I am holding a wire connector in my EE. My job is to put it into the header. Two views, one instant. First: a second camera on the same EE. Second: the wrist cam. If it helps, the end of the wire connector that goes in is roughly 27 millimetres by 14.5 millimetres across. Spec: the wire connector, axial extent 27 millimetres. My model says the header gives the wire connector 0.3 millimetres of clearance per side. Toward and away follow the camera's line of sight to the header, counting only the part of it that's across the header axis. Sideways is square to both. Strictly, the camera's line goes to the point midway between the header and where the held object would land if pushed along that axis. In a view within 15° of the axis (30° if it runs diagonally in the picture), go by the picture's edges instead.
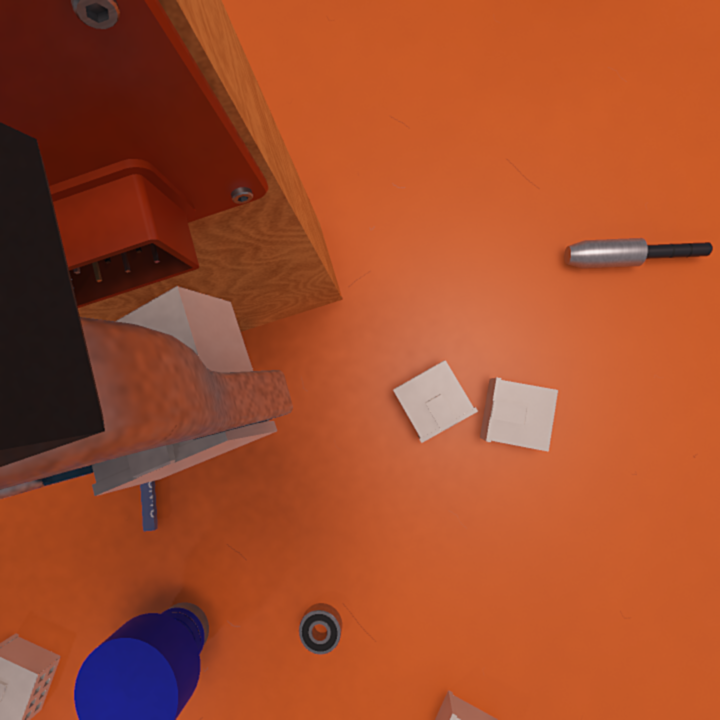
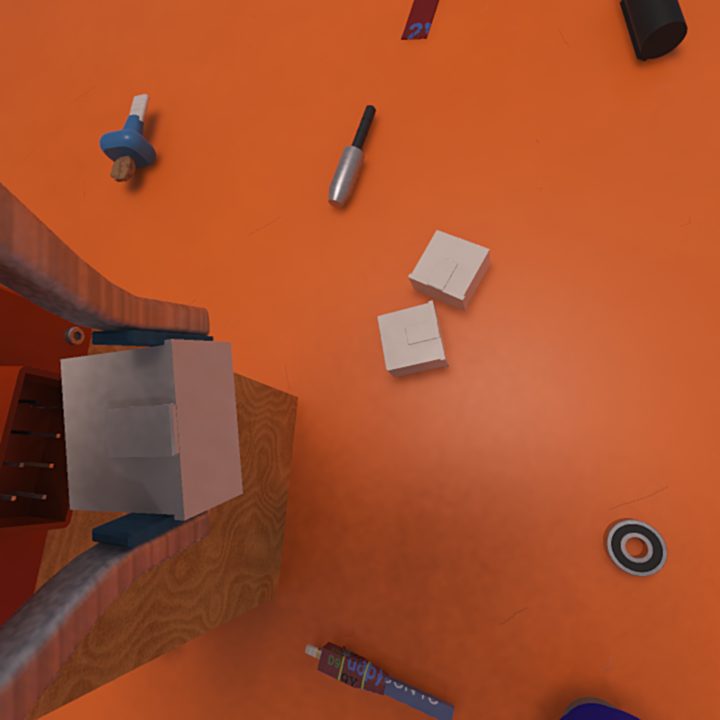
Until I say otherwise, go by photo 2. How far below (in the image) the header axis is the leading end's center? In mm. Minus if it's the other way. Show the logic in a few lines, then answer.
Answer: Leading end at (100,428), header at (46,450)
Gap along the axis ≈ 10.0 mm
Pushed straight in, it lands at (62,426)
Its miss has a component of 25.5 px toward the top of the picture
Scale that way ≈ 5.2 px/mm
Offset = 25.5 / 5.2 = 4.9 mm
Final answer: -4.9
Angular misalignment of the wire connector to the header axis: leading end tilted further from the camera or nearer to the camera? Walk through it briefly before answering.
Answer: If it were straight, the wire connector would be seen about 42° from end-on
It's seen about 38° from end-on
Its rear end leans 42 - 38 = 4° nearer to the camera, so its leading end points further from the camera
Final answer: further
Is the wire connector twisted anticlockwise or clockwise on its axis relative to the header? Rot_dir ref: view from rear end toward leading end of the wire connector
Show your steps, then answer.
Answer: Across its leading end, its midline runs from (95,359) to (105,497)
Matched to the header, that would run from (110,361) to (89,500)
So it's rolled about 14° anticlockwise
Final answer: anticlockwise
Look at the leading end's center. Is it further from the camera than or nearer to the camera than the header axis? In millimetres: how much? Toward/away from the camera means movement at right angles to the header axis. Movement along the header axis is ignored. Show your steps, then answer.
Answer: Photo 2: leading end at (100,428), header at (46,450)
Photo 1: leading end at (149,324), header at (105,279)
Let g be the gap along the axis, d the offset away from photo 2's camera, and s the offset downward in photo 2
s ≈ -4.9 mm
In photo 2 it looks 7.9 mm out along the axis: 0.61 g + 0.79 d + 0.03 s = 7.9
In photo 1 it looks 9.1 mm out along the axis: 0.93 g + 0.31 d + 0.19 s = 9.1
Solving: g = 10.0 mm, d = 2.5 mm
Final answer: further, 2.5 mm
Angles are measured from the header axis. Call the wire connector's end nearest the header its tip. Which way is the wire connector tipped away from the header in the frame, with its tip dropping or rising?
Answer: dropping
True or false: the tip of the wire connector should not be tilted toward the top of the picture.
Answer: False
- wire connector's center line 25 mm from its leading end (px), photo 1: (186,452)
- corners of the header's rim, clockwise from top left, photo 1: (2,293), (152,242), (193,267), (67,309)
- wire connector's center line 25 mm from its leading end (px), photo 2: (201,423)
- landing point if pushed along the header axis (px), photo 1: (137,274)
